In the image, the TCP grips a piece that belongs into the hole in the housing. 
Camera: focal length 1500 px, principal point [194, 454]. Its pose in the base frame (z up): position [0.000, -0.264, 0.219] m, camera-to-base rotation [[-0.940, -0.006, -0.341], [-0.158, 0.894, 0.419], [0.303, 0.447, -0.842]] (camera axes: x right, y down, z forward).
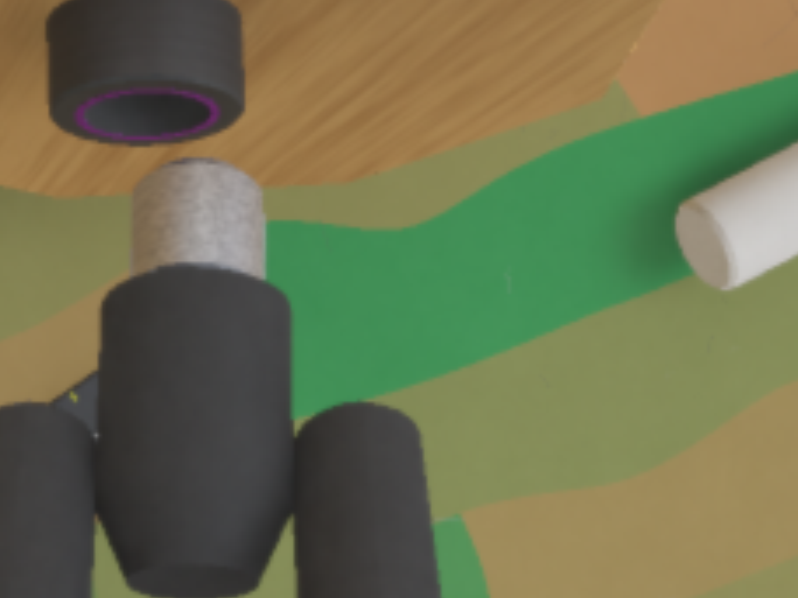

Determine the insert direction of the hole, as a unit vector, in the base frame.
[0.00, -0.83, -0.56]
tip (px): [197, 181]

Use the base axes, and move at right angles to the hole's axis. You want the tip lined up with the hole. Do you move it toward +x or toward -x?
+x
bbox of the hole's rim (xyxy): [83, 91, 211, 136]
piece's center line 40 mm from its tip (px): [192, 581]

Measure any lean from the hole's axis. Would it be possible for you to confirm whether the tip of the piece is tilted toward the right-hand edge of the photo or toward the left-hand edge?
It is tilted toward the right-hand edge.

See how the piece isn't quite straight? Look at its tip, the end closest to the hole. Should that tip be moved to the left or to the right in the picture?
Left
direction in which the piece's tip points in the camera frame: [0.01, -0.93, 0.36]

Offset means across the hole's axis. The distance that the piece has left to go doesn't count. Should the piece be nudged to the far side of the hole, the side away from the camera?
Yes

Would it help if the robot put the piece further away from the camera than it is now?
Yes
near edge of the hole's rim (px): [145, 91]

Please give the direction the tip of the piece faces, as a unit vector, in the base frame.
[-0.13, -0.68, -0.72]

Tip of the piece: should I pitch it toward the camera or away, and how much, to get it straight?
Toward, 14.1°

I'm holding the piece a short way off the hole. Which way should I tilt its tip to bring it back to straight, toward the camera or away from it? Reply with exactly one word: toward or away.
toward
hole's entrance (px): [147, 115]
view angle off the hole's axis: 70.1°
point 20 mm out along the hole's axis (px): [154, 311]
